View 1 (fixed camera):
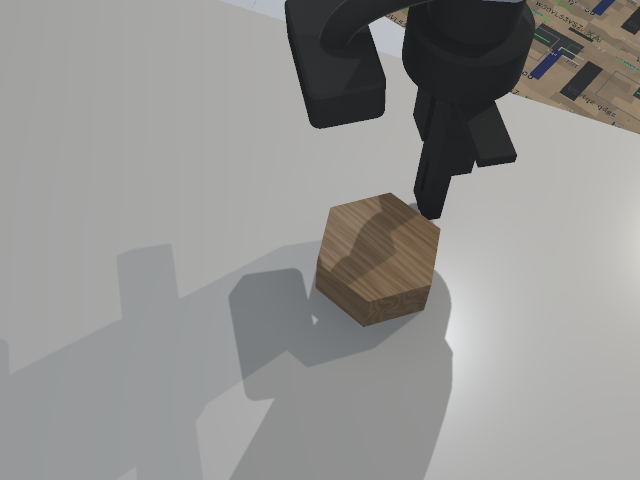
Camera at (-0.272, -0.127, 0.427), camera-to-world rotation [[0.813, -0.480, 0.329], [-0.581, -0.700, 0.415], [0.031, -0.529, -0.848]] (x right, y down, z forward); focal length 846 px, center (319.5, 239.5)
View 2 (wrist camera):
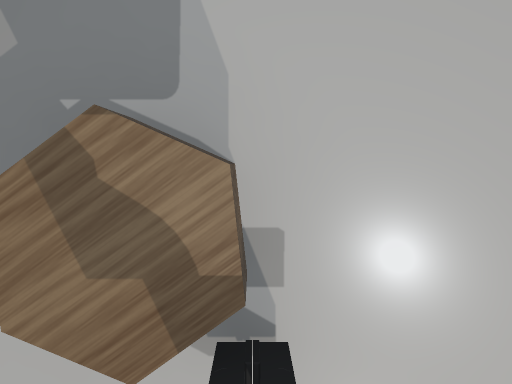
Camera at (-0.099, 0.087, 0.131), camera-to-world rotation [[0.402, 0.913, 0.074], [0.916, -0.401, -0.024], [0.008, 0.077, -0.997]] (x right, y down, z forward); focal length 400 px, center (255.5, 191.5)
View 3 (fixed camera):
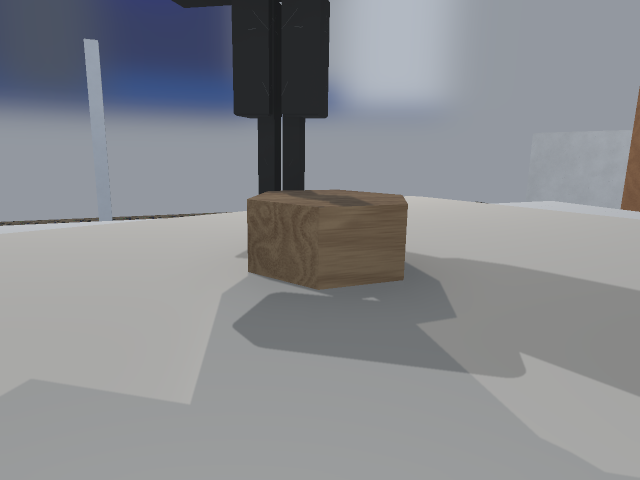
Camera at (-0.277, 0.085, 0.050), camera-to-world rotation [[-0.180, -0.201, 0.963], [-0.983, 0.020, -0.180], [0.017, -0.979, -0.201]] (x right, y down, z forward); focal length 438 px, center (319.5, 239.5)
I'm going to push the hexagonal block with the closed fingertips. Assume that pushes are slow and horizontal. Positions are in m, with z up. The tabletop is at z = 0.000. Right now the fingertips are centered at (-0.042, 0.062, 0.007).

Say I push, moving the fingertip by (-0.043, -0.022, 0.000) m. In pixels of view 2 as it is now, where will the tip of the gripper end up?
(134, 262)

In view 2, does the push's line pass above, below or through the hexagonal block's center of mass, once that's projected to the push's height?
Below it

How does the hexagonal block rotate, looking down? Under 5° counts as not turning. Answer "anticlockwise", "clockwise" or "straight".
clockwise

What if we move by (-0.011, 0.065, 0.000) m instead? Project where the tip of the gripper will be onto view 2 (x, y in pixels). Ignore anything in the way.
(427, 244)
